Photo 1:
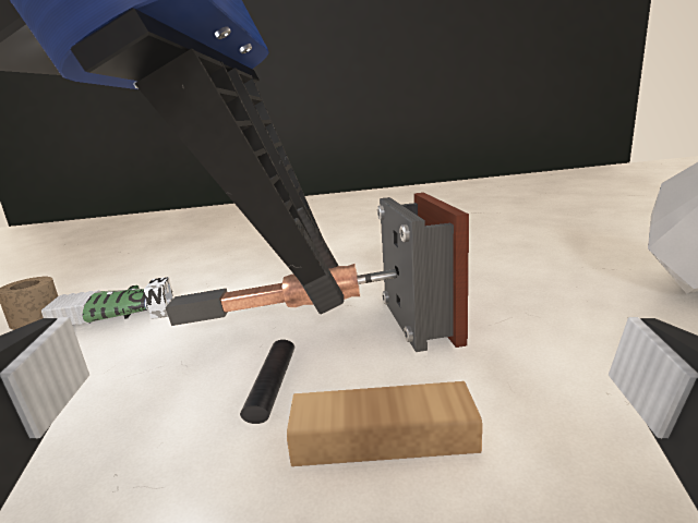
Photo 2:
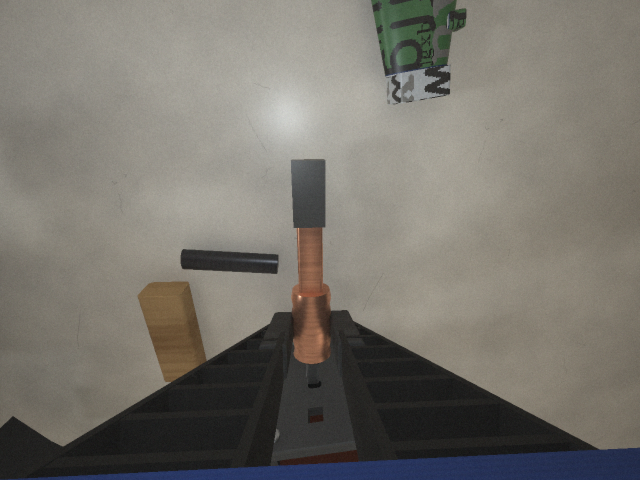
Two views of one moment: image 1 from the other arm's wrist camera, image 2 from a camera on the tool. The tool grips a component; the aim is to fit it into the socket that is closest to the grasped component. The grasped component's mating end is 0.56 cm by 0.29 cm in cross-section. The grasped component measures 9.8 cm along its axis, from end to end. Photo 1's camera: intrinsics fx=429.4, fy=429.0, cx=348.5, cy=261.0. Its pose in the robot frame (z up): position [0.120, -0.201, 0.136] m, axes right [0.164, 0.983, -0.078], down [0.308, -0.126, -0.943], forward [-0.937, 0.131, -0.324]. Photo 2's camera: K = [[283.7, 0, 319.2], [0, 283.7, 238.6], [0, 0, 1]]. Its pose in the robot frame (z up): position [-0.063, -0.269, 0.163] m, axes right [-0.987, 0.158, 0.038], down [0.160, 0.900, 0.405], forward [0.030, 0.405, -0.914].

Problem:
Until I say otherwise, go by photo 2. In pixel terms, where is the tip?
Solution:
(313, 381)
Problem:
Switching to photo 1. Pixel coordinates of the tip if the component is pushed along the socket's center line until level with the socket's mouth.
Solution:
(397, 273)
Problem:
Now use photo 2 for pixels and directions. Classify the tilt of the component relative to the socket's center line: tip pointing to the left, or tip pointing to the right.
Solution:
left
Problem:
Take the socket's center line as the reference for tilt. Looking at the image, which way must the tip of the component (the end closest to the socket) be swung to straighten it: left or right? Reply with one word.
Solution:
right
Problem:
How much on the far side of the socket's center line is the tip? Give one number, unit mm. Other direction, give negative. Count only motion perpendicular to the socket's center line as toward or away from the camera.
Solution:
1.2
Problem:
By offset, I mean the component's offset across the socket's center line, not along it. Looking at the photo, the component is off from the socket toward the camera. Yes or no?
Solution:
No
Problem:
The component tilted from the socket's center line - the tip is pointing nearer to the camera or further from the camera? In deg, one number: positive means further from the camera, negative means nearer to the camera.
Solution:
-4
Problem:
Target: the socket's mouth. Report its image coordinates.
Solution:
(314, 384)
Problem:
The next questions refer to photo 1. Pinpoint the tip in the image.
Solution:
(396, 273)
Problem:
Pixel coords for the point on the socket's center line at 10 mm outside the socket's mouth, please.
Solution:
(373, 273)
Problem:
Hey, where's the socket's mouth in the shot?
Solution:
(396, 270)
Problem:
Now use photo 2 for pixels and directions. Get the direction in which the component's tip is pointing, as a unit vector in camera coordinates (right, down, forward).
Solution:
[0.01, 0.95, 0.32]
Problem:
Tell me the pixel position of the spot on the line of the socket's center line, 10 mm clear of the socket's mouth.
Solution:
(311, 368)
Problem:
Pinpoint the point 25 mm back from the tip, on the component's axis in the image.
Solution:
(312, 335)
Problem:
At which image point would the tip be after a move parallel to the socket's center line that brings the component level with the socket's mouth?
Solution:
(313, 382)
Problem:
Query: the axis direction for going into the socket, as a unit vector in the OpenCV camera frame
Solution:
[0.16, 0.90, 0.41]
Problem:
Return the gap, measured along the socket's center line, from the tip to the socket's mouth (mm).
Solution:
0.5 mm
